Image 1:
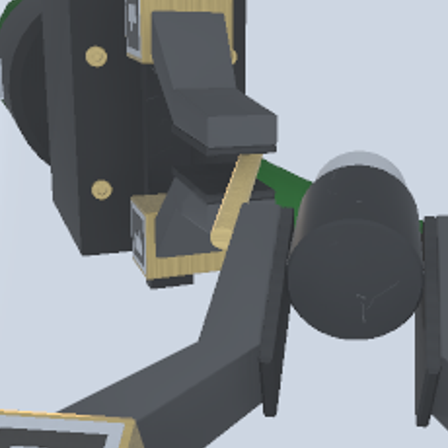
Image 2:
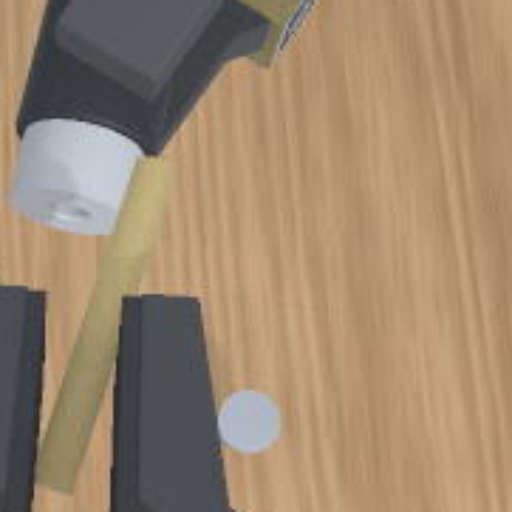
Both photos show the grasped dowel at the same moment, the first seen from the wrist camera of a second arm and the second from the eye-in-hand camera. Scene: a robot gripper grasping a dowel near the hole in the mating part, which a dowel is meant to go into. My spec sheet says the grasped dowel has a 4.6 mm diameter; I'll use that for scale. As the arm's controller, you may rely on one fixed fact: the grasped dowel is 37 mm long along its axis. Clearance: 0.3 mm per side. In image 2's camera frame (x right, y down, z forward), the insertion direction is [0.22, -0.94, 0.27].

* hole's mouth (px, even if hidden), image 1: [359, 195]
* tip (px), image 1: [223, 238]
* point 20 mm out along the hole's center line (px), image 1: [362, 153]
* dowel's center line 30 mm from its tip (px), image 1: [249, 161]
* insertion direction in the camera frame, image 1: [-0.04, 0.42, -0.91]
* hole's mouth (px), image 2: [68, 212]
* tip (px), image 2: [155, 166]
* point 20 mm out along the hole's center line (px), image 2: [33, 360]
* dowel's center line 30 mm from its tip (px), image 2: [71, 425]
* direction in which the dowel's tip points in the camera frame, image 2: [0.31, -0.91, 0.26]
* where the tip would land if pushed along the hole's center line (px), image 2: [156, 162]
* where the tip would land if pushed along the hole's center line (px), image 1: [222, 239]
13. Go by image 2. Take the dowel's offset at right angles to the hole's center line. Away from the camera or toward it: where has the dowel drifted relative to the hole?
Toward it
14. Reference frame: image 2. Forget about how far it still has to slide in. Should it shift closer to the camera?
No
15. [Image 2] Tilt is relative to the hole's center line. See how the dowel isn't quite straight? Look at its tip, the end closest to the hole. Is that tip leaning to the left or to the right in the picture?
Right
